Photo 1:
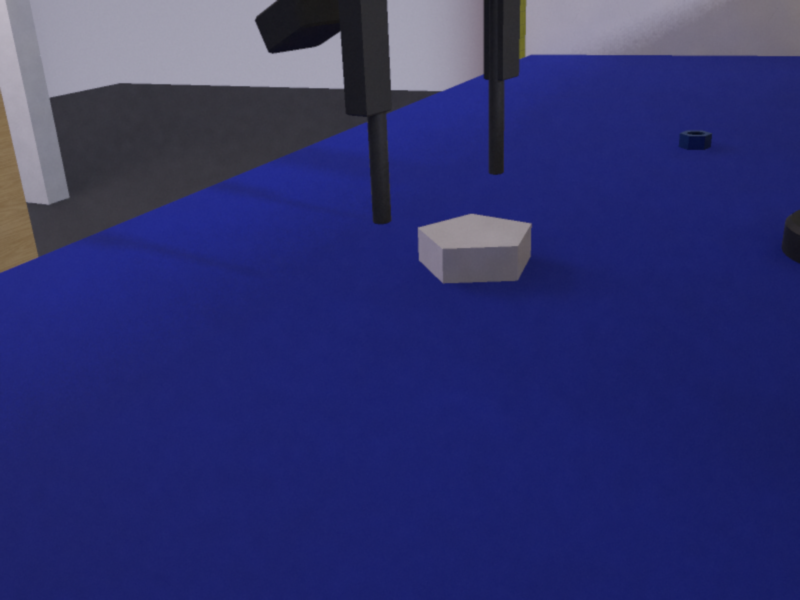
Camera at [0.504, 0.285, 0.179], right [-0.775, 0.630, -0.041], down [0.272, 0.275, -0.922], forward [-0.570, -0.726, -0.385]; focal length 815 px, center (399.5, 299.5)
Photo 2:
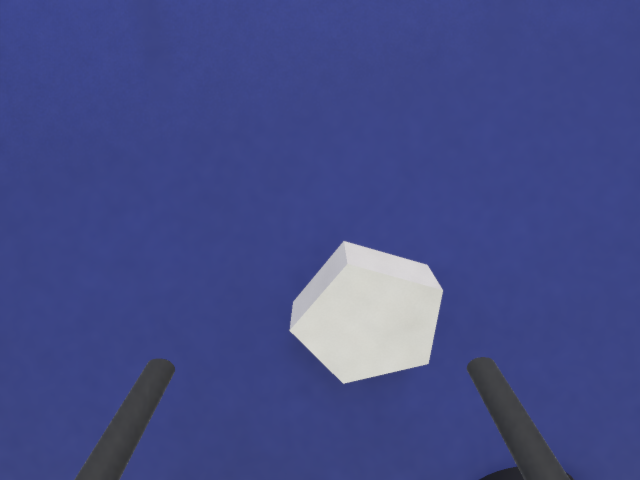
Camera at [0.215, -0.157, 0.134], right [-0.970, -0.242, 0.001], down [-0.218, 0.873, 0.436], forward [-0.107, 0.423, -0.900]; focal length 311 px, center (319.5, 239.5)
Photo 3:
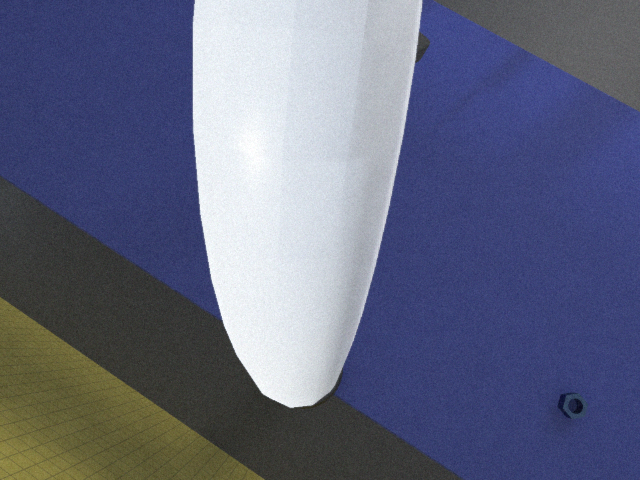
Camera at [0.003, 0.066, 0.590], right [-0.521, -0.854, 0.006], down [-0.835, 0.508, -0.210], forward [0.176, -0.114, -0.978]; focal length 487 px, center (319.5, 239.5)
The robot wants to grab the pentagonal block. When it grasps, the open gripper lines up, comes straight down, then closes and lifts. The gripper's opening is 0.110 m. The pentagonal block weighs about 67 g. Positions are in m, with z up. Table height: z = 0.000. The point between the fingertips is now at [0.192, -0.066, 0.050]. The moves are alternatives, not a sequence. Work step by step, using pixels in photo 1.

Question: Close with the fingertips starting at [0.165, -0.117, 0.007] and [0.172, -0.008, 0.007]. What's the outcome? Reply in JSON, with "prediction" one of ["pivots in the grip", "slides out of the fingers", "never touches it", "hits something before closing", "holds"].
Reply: Open fingertips: [424, 234] and [539, 278]
Their height above the table: 0.007 m
Way in: clear.
The fingers overlap it by 0.015 m from their tips.
Width at the pads: 0.067 m
Once gripped, the pads press on it about 5° from head-on.
Weight: about 67 g
Center of mass: [476, 247], 0.004 m horizontally from the middle of where it's gripped
The pads can hold that.
Answer: {"prediction": "holds"}

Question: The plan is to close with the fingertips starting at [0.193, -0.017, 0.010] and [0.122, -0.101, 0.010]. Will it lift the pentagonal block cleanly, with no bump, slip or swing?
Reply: Open fingertips: [501, 279] and [486, 221]
Their height above the table: 0.010 m
Way in: clear.
The fingers overlap it by 0.012 m from their tips.
Width at the pads: 0.060 m
Once gripped, the pads press on it about 20° from head-on.
Weight: about 67 g
Center of mass: [476, 247], 0.011 m horizontally from the middle of where it's gripped
The pads can hold that.
Answer: Yes

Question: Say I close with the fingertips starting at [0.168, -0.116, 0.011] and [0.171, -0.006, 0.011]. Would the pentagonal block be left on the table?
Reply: Open fingertips: [421, 230] and [543, 272]
Their height above the table: 0.011 m
Way in: clear.
The fingers overlap it by 0.011 m from their tips.
Width at the pads: 0.067 m
Once gripped, the pads press on it about 5° from head-on.
Weight: about 67 g
Center of mass: [476, 247], 0.005 m horizontally from the middle of where it's gripped
The pads can hold that.
Answer: No.
